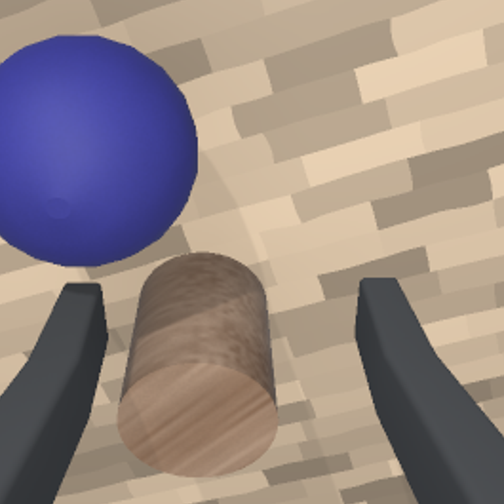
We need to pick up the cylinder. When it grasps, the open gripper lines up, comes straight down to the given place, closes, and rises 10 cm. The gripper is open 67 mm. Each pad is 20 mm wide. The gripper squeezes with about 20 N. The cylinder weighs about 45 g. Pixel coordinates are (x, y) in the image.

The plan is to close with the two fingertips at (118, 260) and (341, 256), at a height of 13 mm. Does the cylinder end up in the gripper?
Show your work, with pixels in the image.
Way in: clear.
The fingers overlap it by 38 mm from their tips.
They only catch its edge, so the first finger pushes it aside.
Answer: No.
